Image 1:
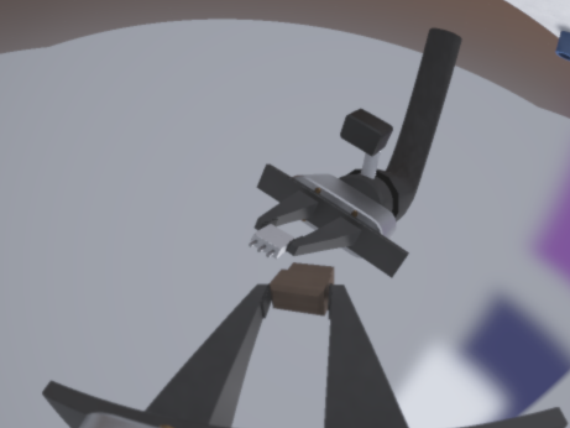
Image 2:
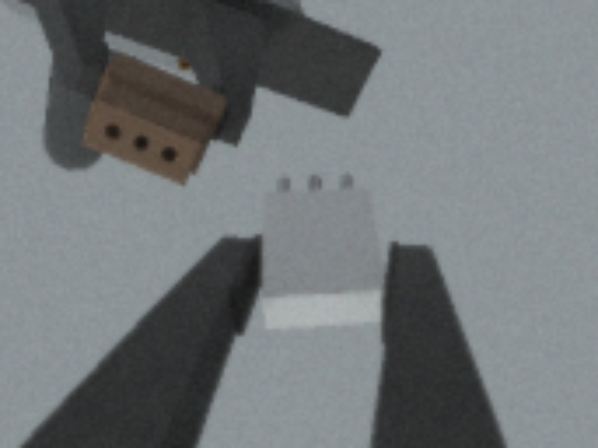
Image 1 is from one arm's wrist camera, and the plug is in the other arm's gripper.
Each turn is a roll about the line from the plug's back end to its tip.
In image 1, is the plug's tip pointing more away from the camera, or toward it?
Toward
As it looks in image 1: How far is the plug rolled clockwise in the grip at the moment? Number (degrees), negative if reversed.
-1
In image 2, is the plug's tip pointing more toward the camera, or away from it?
Away
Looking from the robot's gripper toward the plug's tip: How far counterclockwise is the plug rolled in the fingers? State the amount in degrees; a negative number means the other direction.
-1
